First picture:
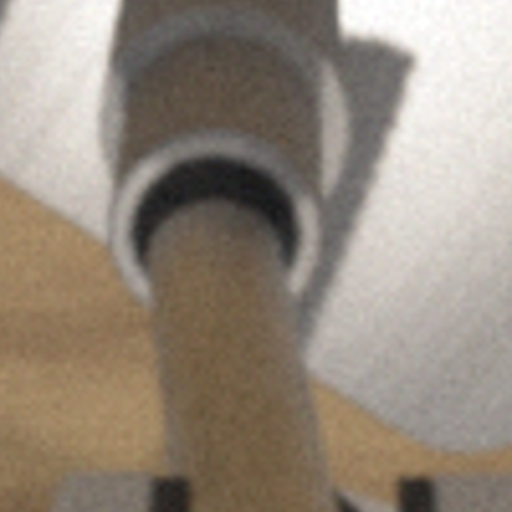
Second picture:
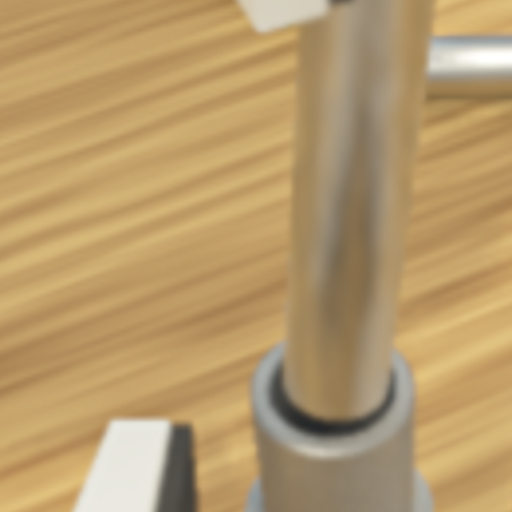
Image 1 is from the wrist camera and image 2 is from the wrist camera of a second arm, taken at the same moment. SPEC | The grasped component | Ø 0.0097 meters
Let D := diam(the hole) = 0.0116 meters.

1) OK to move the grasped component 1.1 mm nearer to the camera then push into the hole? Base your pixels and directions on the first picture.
Not yet. Tilt the grasped component's rear end 5.6° to the left, pivoting on its tip. Then make that move, and push it straight in.
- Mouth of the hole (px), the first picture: (215, 235)
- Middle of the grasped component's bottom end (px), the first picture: (214, 264)
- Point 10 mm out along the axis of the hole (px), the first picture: (211, 297)
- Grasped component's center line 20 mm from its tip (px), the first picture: (236, 398)
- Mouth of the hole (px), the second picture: (332, 386)
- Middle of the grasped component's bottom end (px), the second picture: (336, 379)
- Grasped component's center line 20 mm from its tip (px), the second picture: (350, 209)
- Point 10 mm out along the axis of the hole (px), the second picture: (328, 311)
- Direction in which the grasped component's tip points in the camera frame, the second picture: [-0.07, 0.58, 0.81]
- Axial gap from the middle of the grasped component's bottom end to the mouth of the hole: 2.3 mm
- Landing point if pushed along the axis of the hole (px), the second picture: (337, 395)
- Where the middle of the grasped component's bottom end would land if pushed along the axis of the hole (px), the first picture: (215, 250)
